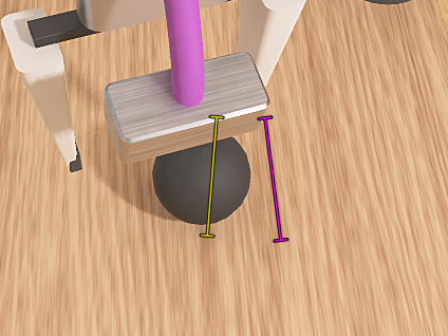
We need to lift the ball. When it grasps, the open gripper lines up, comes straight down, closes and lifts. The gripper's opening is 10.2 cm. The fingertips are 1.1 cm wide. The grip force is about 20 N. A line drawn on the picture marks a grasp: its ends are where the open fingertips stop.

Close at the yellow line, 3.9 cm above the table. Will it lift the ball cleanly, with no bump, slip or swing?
Yes.
